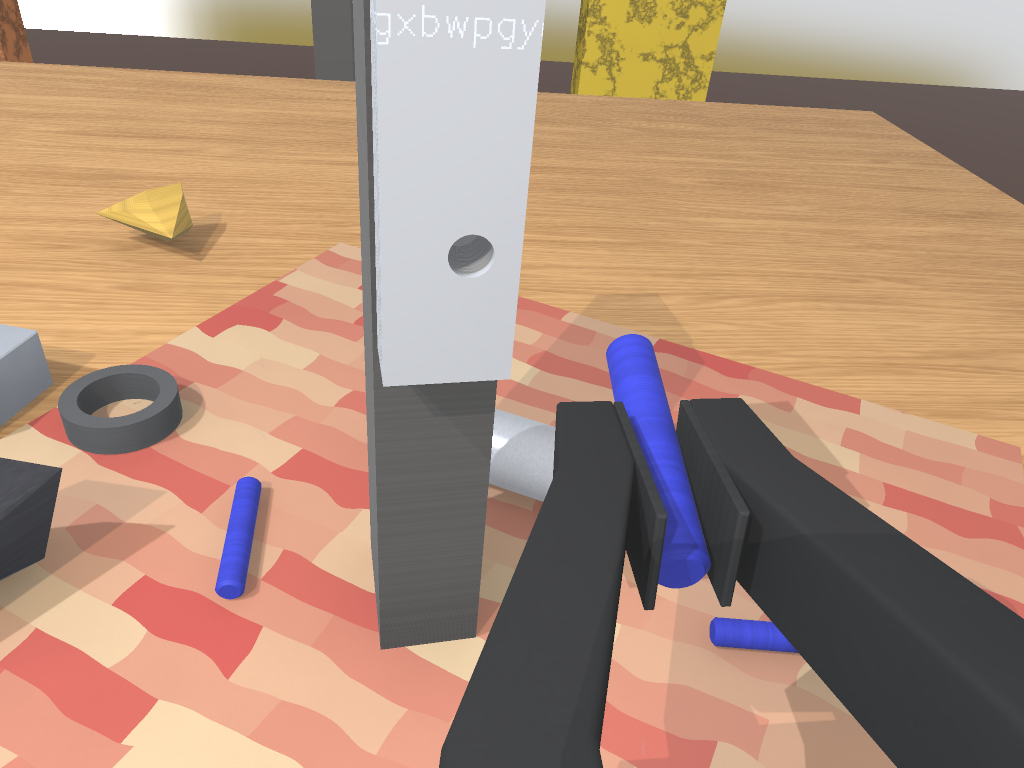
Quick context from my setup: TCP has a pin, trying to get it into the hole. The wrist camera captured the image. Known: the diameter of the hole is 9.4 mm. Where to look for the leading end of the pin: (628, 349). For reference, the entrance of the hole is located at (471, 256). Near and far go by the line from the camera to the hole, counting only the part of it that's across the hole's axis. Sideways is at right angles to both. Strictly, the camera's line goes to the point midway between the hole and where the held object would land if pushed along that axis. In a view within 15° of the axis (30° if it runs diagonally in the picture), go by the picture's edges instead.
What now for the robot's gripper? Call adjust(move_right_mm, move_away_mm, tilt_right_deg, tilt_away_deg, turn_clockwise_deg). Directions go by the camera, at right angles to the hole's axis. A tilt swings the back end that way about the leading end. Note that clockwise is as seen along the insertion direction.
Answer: adjust(-19.1, -22.5, 12, 0, 0)
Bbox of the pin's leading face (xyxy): [611, 335, 646, 363]
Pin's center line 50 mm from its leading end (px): (678, 564)
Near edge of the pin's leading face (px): (623, 336)
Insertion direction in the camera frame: [-0.21, -0.57, 0.79]
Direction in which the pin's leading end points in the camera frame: [-0.03, -0.65, 0.76]
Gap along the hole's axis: 21 mm
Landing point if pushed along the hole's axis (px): (596, 297)
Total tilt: 11.7°
